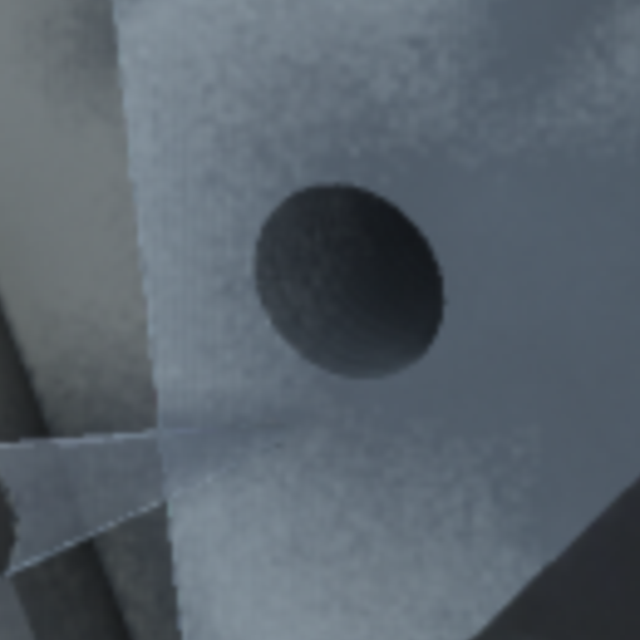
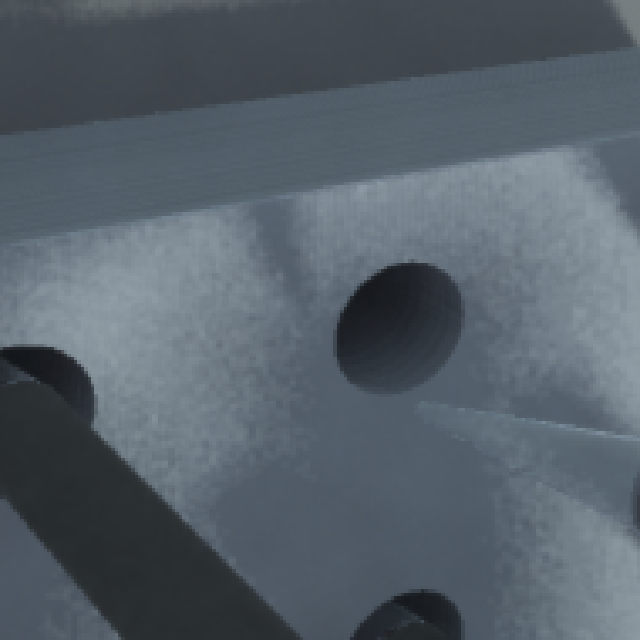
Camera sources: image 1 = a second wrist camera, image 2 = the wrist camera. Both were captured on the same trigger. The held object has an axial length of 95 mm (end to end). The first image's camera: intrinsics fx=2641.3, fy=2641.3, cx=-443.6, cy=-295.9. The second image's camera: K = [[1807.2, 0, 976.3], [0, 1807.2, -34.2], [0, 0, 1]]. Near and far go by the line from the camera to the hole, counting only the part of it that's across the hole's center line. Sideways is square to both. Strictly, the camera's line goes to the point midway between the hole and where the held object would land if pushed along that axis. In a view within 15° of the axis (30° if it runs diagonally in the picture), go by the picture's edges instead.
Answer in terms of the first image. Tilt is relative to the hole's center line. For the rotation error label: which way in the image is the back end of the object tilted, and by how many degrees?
Left, 7°

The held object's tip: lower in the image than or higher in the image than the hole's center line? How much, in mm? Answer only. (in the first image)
5.3 mm lower

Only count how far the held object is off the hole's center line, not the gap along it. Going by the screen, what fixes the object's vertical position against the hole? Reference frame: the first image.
Bring it higher

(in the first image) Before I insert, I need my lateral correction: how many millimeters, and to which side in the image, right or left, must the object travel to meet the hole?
2.0 mm, left

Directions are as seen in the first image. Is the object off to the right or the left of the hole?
It's off to the right.

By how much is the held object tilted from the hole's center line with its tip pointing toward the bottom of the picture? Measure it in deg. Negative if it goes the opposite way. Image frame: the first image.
+7

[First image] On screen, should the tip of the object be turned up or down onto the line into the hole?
up

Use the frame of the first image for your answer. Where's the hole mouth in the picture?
[346, 281]

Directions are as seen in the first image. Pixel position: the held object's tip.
[276, 433]

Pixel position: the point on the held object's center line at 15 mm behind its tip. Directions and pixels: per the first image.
[138, 470]

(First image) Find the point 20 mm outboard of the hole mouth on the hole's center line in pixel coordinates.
[213, 364]

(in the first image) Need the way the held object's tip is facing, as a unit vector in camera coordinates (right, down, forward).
[0.72, 0.05, 0.69]

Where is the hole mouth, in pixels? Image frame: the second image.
[400, 328]

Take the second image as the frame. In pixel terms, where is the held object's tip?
[421, 409]

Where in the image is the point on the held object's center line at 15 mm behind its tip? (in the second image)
[531, 446]

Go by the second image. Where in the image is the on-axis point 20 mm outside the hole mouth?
[507, 399]

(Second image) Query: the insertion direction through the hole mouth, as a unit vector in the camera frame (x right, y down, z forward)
[-0.69, -0.17, 0.70]

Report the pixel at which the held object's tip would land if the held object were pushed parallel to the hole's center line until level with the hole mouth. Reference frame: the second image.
[345, 354]

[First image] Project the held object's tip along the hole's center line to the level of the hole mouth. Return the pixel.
[373, 365]

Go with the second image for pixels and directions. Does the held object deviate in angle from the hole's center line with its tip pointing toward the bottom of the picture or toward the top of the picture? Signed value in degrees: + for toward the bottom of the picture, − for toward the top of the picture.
+10
